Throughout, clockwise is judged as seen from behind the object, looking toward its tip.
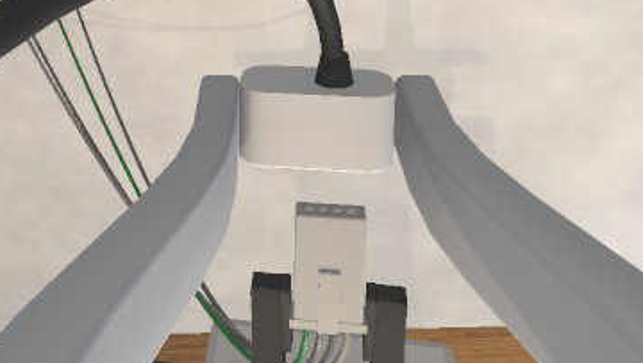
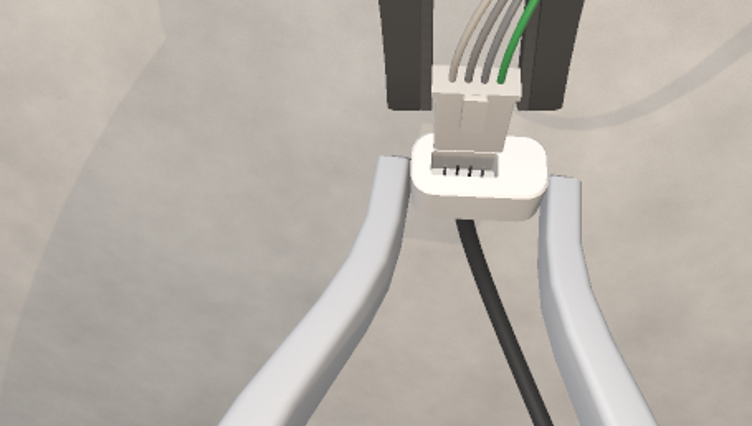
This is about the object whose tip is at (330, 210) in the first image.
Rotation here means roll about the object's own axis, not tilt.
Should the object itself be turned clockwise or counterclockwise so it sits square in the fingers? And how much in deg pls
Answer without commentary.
3° counterclockwise
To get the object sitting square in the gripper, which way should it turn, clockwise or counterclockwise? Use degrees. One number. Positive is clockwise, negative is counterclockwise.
-3
